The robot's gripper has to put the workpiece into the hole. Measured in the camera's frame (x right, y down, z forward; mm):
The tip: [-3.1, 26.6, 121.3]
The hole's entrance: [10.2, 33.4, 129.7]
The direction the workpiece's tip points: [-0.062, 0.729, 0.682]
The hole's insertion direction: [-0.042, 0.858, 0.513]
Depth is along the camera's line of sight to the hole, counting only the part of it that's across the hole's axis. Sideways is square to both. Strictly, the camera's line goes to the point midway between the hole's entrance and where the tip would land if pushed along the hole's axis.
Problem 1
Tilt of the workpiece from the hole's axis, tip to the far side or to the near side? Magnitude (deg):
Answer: Far side, 12°

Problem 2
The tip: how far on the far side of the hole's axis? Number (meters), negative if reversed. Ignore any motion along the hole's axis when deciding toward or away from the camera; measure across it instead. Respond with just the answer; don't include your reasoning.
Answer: -0.0048

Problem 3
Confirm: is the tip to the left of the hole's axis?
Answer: Yes

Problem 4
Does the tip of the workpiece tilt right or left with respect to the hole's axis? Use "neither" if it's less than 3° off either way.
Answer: neither
